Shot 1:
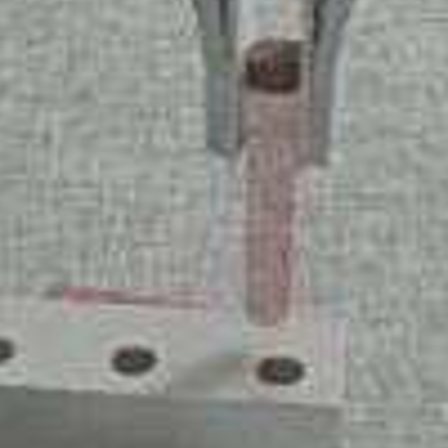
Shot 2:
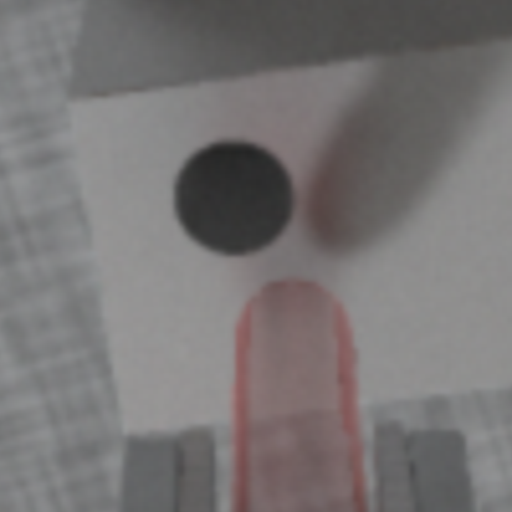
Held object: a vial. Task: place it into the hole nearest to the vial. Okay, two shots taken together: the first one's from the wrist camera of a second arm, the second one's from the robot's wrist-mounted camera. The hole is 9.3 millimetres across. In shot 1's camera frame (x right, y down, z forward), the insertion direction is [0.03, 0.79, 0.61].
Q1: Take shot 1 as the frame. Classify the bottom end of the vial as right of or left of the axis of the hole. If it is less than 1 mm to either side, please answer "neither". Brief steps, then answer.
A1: Tip at [265, 323], hole at [279, 370]
Gap along the axis ≈ 4.3 mm
Pushed straight in, it lands at [265, 341]
Its miss has a component of 15.2 px left
Scale that way ≈ 5.43 px/mm
Offset = 15.2 / 5.43 = 2.8 mm
Final answer: left
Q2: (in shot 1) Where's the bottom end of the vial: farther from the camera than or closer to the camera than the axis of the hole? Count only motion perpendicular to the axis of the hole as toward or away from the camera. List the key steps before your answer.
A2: Shot 1: tip at [265, 323], hole at [279, 370]
Shot 2: tip at [293, 317], hole at [233, 198]
Let g be the gap along the axis, d the offset away from shot 1's camera, and s the offset to the right in shot 1
s ≈ -2.8 mm
In shot 1 it looks 8.7 mm out along the axis: 0.79 g + 0.61 d = 8.7
In shot 2 it looks 8.9 mm out along the axis: 0.32 g + 0.93 d + 0.2 s = 8.9
Solving: g = 4.3 mm, d = 8.7 mm
Final answer: farther
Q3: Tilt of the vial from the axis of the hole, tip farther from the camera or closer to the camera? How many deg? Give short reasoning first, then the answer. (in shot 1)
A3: Tip at [265, 323]
50 mm back along its center line: [275, 77]
If it were straight, that would be at [273, 77]
The difference has a component of 0.1 px closer to the camera
At about 2.74 px/mm, that's 0.1 / 2.74 = 0.0 mm
Its back end leans asin(0.0 / 50) = 0° that way
Final answer: 0°
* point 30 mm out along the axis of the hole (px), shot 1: [284, 231]
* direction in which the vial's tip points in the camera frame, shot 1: [0.02, 0.79, 0.61]
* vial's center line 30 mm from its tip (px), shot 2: [298, 483]
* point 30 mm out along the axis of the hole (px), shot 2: [232, 342]
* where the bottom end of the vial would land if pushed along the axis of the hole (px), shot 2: [292, 297]
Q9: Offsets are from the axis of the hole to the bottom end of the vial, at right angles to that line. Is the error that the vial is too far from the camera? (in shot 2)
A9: Yes
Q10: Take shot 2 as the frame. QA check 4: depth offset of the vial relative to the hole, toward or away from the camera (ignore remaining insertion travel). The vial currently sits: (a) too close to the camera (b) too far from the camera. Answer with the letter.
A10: b
